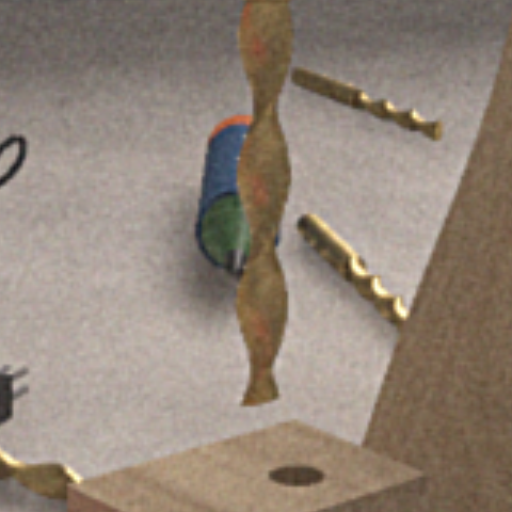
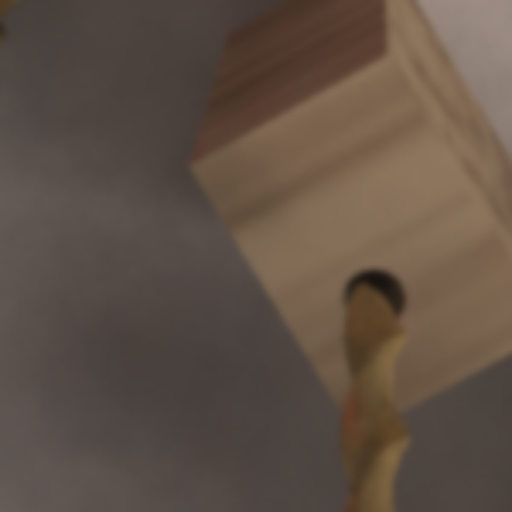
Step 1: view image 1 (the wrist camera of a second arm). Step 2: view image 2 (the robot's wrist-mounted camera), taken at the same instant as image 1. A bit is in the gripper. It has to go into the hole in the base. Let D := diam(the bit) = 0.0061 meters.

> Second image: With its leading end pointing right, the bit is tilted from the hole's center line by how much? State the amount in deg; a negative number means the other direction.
0
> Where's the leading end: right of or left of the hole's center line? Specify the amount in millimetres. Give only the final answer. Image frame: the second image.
0 mm
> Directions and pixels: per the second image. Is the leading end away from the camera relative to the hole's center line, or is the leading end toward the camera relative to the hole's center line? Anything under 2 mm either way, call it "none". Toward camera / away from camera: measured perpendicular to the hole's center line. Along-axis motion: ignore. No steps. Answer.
Toward
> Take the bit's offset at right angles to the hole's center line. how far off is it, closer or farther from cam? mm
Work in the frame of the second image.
closer, 4 mm
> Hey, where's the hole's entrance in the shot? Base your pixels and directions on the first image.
[296, 475]
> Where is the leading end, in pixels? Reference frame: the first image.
[260, 399]
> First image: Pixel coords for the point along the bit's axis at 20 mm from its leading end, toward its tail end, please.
[262, 233]
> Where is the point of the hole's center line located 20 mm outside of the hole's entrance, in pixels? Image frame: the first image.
[300, 314]
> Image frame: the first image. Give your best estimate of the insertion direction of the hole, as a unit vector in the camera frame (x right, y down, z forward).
[-0.05, 0.93, 0.37]
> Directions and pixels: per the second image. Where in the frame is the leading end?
[375, 308]
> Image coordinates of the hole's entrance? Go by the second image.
[373, 299]
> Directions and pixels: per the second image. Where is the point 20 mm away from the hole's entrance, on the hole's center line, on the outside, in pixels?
[373, 414]
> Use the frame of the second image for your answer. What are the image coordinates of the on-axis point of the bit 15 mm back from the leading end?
[375, 399]
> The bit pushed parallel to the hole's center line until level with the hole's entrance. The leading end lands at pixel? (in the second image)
[375, 259]
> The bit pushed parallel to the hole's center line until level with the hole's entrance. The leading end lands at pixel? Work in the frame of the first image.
[259, 477]
